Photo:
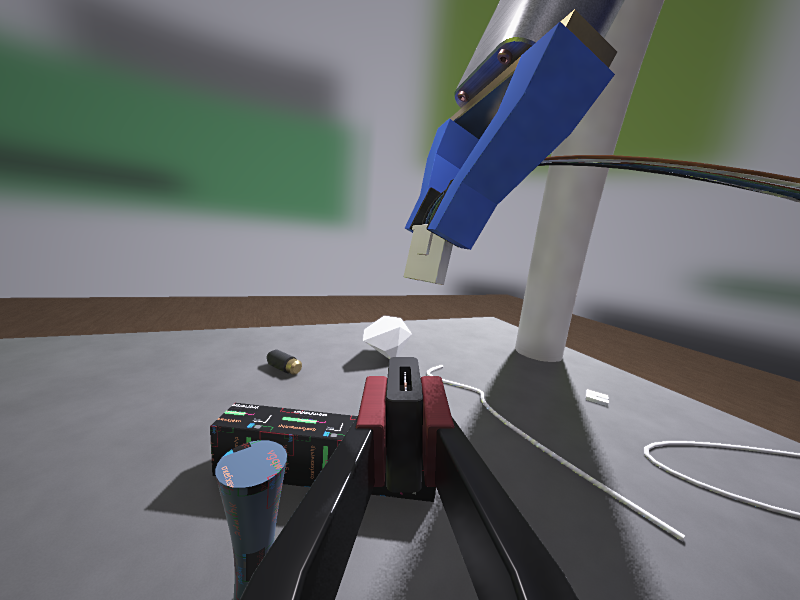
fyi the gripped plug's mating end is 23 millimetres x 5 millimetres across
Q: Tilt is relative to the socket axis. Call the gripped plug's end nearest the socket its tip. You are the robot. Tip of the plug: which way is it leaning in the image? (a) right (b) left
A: b
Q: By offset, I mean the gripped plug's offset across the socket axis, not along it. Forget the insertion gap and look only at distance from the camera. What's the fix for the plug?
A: Move it toward the camera.
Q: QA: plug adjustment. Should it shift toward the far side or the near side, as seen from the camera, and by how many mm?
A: Near side, 4.7 mm
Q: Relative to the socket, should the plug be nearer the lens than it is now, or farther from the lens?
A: Nearer
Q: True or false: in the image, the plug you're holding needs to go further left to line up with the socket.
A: True
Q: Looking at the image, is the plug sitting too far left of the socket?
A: No
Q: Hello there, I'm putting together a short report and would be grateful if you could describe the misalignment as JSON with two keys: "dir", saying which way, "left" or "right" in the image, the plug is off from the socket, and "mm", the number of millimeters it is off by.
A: {"dir": "right", "mm": 7.0}
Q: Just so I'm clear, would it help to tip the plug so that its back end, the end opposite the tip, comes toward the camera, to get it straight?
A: Yes
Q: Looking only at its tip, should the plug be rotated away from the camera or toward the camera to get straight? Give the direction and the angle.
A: Away from the camera, 9°
